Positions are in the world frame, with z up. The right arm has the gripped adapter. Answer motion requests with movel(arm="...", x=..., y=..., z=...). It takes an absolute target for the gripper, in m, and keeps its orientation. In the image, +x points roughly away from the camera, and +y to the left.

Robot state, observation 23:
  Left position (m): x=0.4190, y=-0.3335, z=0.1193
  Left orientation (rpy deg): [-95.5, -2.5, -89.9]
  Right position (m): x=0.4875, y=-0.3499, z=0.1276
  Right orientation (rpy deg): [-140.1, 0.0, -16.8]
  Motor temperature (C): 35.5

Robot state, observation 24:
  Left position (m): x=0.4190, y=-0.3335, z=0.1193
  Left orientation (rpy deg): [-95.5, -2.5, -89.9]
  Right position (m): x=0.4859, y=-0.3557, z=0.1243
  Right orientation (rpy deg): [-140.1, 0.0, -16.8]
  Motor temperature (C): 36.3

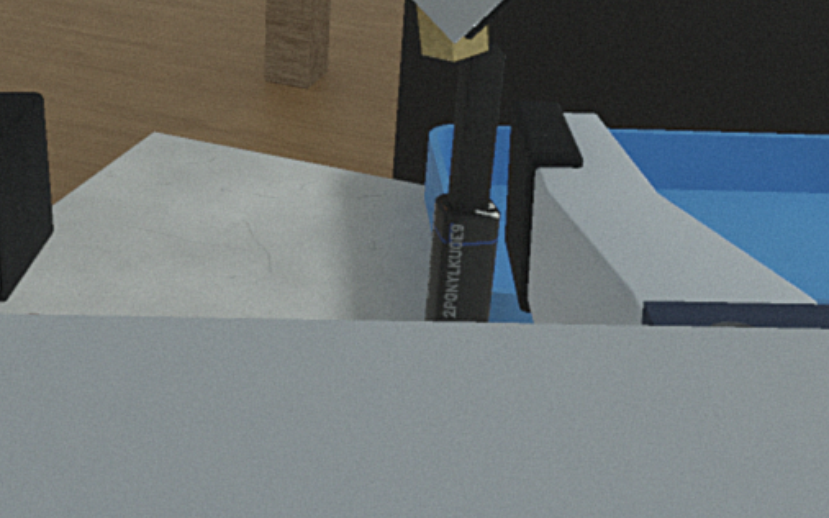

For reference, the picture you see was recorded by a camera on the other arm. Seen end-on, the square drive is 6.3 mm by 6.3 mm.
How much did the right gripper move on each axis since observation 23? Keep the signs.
x=-0.0016, y=-0.0058, z=-0.0033
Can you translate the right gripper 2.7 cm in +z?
movel(arm="right", x=0.4859, y=-0.3557, z=0.1513)
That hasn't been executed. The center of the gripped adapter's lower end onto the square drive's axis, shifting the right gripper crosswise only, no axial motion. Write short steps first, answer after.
Now at x=0.4859, y=-0.3557, z=0.1243
Move by x=0.0041, y=-0.0050, z=0.0000
x: 0.4859 + 0.0041 = 0.4900
y: -0.3557 - 0.0050 = -0.3607
z: 0.1243 + 0.0000 = 0.1243
Final answer: movel(arm="right", x=0.4900, y=-0.3607, z=0.1243)
